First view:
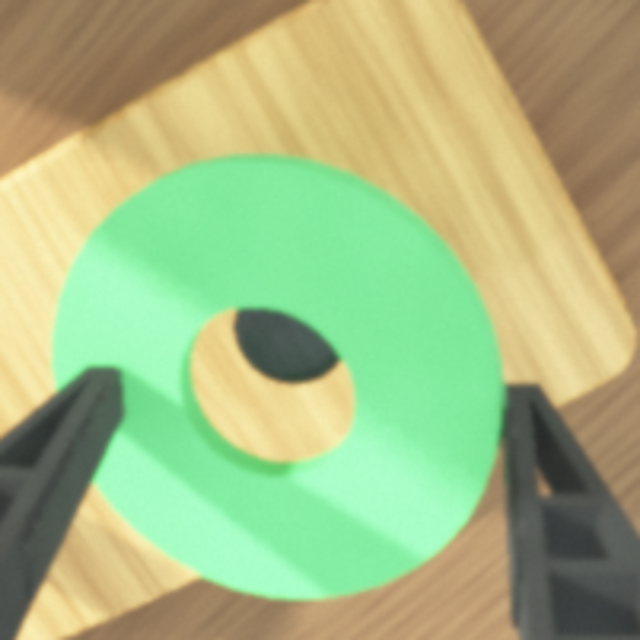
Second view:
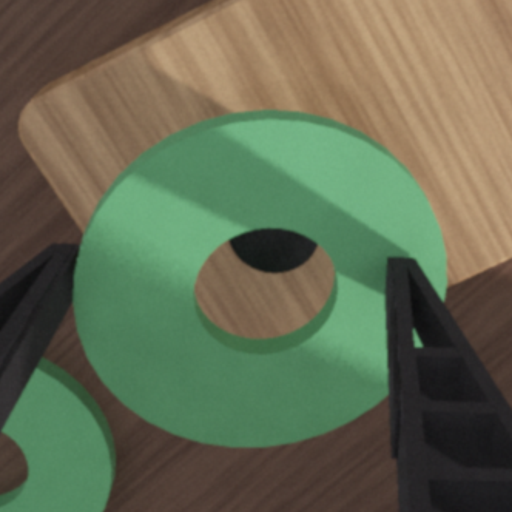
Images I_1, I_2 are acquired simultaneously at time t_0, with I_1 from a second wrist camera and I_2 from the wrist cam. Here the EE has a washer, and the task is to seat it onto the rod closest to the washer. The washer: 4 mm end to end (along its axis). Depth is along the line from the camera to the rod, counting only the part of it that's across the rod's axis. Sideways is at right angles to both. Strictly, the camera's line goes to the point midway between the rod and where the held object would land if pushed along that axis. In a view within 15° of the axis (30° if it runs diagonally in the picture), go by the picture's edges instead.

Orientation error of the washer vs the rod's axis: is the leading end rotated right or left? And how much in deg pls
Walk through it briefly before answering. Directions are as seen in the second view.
Leading end at (264, 277)
10 mm back along its center line: (269, 312)
If it were straight, that would be at (258, 312)
The difference has a component of 11.2 px right
At about 7.08 px/mm, that's 11.2 / 7.08 = 1.6 mm
Its tail end leans asin(1.6 / 10) = 9° that way, so its leading end points left
So: left, 9°
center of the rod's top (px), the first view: (291, 330)
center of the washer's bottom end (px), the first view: (275, 379)
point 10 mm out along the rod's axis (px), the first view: (281, 361)
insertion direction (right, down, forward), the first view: [-0.05, -0.25, 0.97]
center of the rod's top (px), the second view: (273, 232)
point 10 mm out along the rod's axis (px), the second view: (268, 260)
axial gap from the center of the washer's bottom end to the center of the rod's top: 15.5 mm
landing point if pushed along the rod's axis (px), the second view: (273, 232)
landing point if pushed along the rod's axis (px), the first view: (291, 330)
